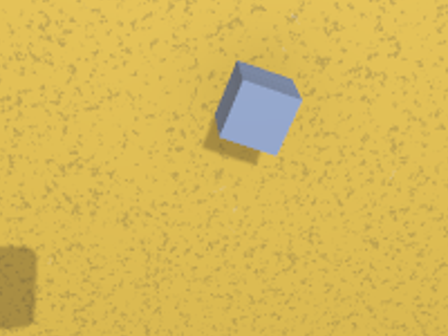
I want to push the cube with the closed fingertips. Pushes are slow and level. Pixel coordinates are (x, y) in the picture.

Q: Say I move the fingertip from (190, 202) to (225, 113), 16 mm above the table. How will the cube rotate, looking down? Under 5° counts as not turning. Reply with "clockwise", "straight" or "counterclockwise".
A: clockwise
